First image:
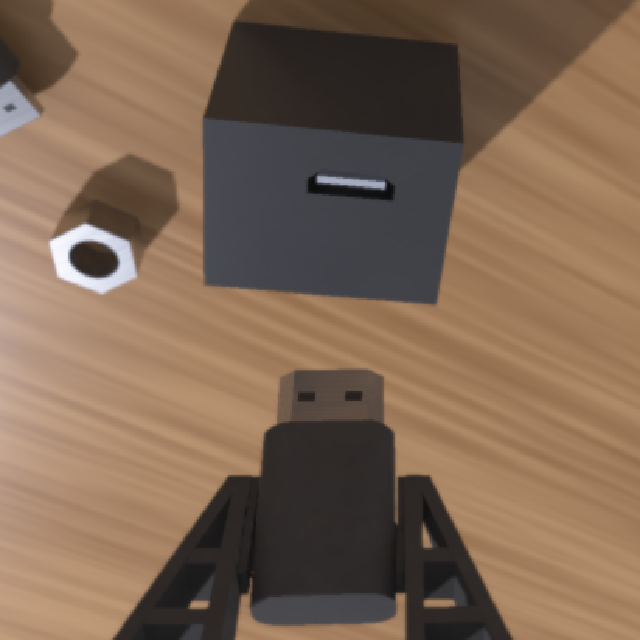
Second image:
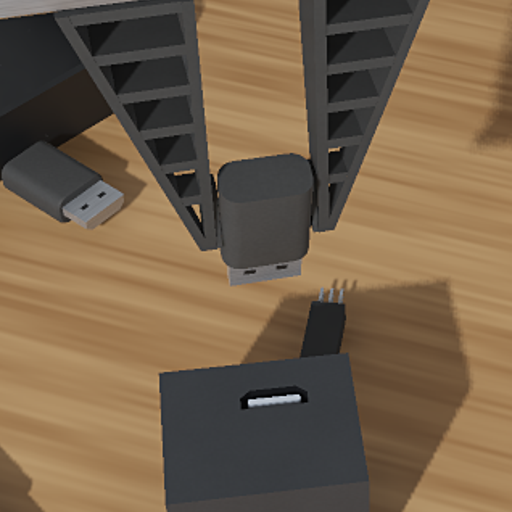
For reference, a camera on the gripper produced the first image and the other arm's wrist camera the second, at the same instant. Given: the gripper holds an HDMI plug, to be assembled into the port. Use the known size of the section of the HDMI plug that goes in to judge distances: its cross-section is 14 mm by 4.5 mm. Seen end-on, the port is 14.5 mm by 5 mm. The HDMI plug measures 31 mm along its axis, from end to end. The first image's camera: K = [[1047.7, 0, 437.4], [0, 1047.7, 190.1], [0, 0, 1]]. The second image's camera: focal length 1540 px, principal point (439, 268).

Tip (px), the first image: (332, 377)
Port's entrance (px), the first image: (351, 185)
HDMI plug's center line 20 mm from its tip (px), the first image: (327, 518)
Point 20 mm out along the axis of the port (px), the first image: (344, 263)
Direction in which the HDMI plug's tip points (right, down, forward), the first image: [-0.04, -0.74, 0.67]
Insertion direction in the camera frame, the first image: [-0.01, -0.59, 0.81]
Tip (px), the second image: (263, 271)
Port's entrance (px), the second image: (273, 397)
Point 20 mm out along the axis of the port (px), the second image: (269, 335)
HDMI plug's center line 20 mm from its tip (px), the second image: (264, 213)
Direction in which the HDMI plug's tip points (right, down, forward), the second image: [-0.11, 0.54, 0.83]
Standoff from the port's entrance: 41.3 mm
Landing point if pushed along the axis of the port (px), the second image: (273, 405)
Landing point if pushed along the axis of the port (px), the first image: (348, 195)
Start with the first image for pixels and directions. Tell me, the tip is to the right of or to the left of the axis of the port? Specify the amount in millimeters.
0.2 mm left
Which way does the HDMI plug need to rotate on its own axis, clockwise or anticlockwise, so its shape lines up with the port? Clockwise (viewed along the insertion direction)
Clockwise
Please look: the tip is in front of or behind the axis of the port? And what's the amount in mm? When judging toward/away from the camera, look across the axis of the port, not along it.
2.2 mm behind
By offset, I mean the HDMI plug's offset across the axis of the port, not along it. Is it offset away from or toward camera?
Away
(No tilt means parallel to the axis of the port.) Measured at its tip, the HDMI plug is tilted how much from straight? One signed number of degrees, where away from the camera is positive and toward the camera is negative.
-11.6°
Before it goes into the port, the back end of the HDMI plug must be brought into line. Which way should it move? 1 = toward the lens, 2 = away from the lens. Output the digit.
1
